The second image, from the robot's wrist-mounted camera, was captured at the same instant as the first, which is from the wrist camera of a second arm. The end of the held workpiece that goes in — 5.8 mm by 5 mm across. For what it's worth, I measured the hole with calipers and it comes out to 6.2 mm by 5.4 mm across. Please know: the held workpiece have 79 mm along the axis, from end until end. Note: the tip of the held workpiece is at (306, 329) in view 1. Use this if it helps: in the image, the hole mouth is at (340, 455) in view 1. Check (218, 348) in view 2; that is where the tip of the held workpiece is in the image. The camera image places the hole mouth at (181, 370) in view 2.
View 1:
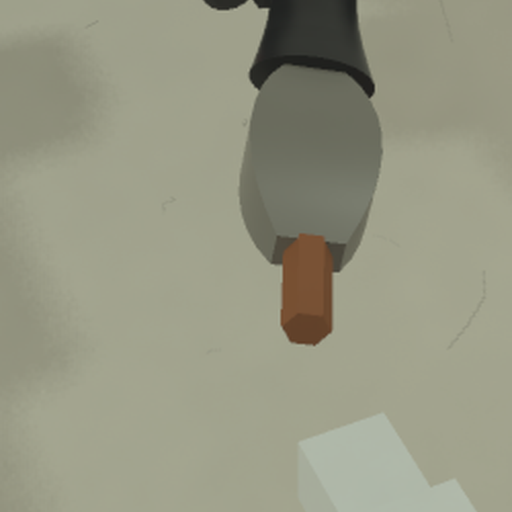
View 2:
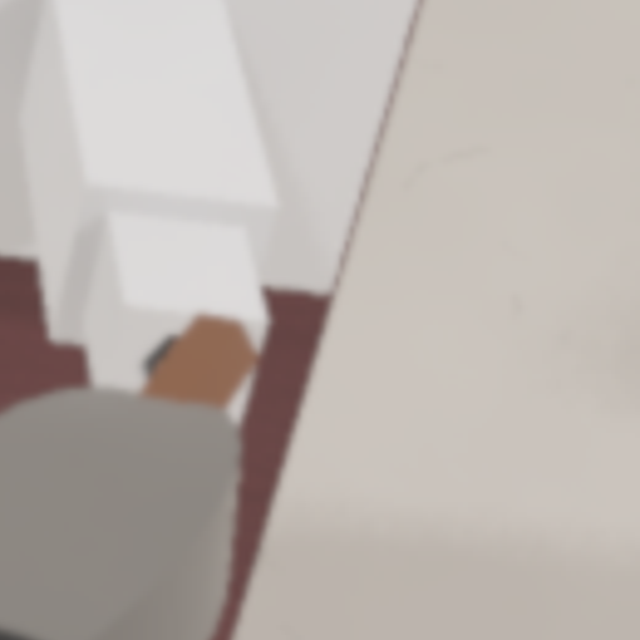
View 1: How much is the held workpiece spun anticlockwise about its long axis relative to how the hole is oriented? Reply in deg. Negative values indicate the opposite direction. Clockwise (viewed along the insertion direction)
9

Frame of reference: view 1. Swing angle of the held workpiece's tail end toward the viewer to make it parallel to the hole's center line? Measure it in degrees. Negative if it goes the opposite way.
8

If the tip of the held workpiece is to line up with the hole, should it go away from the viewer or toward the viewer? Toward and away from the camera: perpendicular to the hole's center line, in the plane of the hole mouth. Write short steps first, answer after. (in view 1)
View 1: tip at (306, 329), hole at (340, 455)
View 2: tip at (218, 348), hole at (181, 370)
Let g be the gap along the axis, d the offset away from view 1's camera, and s the offset to the right in view 1
s ≈ 3.8 mm
In view 1 it looks 13.6 mm out along the axis: 0.81 g - 0.59 d + 0.01 s = 13.6
In view 2 it looks -0.9 mm out along the axis: 0.55 g + 0.61 d - 0.57 s = -0.9
Solving: g = 11.0 mm, d = -7.9 mm
Answer: away
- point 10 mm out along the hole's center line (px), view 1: (303, 392)
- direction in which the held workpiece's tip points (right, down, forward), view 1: [0.05, 0.65, -0.76]
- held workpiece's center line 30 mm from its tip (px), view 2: (63, 573)
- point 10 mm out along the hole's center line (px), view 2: (198, 451)
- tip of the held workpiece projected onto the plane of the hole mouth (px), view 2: (198, 260)
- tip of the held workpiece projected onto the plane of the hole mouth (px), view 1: (348, 398)
